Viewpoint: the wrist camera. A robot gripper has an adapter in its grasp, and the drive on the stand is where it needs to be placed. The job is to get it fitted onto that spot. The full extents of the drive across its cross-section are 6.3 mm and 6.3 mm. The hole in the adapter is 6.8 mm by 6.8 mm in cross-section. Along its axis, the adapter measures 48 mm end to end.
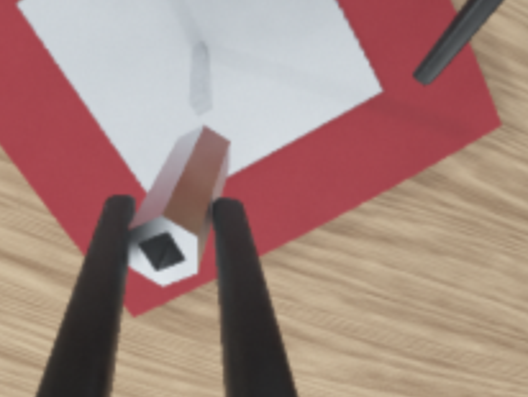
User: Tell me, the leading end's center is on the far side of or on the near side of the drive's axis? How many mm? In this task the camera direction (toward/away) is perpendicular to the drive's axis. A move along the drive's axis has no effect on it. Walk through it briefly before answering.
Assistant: Leading end at (204, 152), drive at (200, 104)
Gap along the axis ≈ 56.5 mm
Pushed straight on, it lands at (202, 87)
Its miss has a component of 16.9 px to the near side
Scale that way ≈ 2.86 px/mm
Offset = 16.9 / 2.86 = 5.9 mm
Answer: near side, 5.9 mm
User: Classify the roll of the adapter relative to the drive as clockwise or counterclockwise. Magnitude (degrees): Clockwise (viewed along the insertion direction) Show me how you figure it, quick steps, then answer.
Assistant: Across its leading end, its midline runs from (191, 130) to (216, 173)
Matched to the drive, that would run from (190, 130) to (217, 173)
So it's rolled about 2° clockwise
Answer: clockwise, 2°
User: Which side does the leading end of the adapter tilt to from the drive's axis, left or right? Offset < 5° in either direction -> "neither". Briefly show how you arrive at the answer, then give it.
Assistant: Leading end at (204, 152)
30 mm back along its center line: (181, 207)
If it were straight, that would be at (205, 208)
The difference has a component of 24.0 px left
At about 4.92 px/mm, that's 24.0 / 4.92 = 4.9 mm
Its back end leans asin(4.9 / 30) = 9° that way, so its leading end points right
Answer: right
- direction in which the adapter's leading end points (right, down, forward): [0.21, -0.38, 0.90]
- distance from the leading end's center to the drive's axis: 6.0 mm
